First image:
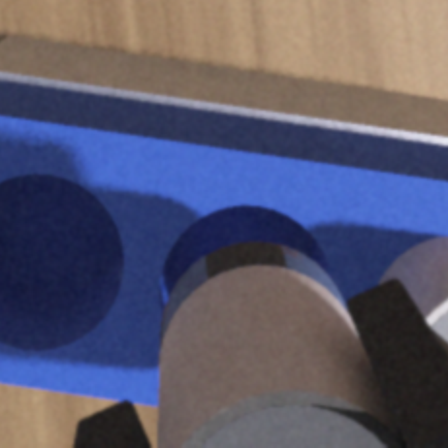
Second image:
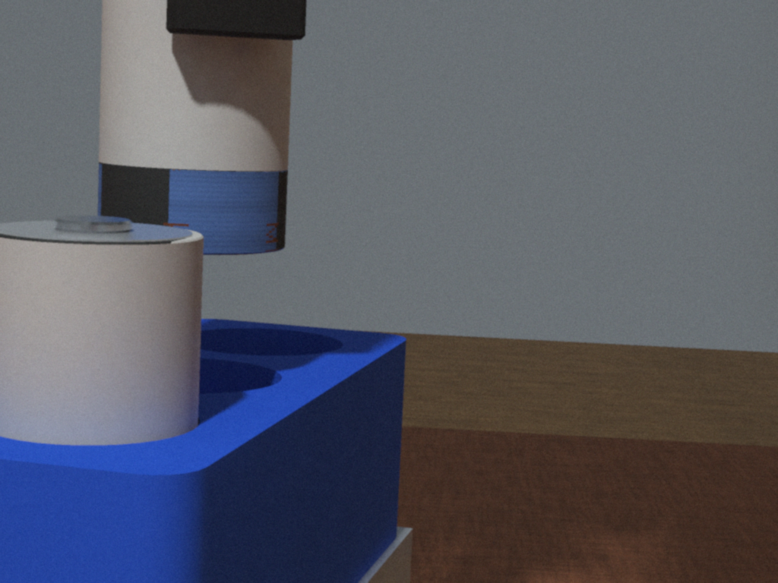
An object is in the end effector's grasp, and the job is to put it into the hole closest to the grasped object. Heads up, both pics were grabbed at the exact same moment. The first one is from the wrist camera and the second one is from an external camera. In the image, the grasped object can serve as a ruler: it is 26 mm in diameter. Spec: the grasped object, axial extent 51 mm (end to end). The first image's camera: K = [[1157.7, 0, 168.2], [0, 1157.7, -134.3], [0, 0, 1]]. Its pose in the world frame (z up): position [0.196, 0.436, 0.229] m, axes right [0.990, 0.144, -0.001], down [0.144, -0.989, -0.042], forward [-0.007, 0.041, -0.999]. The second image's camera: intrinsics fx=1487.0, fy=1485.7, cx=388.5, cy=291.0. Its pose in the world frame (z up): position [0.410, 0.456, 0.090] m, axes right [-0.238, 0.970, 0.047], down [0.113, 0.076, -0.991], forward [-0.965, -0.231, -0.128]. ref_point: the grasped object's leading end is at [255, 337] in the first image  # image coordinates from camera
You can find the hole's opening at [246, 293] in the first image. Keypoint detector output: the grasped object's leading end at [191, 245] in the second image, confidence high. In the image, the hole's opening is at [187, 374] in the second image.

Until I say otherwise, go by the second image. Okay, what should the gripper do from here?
It's lined up and straight, so guide it straight in.
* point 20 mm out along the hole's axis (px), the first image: [256, 341]
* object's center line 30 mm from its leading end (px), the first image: [274, 436]
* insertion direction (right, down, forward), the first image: [0.00, 0.04, 1.00]
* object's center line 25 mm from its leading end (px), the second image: [197, 64]
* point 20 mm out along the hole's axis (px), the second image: [192, 233]
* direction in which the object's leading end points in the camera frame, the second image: [-0.05, 0.99, 0.13]
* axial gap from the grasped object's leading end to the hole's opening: 18 mm
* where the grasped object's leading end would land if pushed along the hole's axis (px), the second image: [187, 374]
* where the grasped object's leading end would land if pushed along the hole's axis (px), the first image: [246, 293]
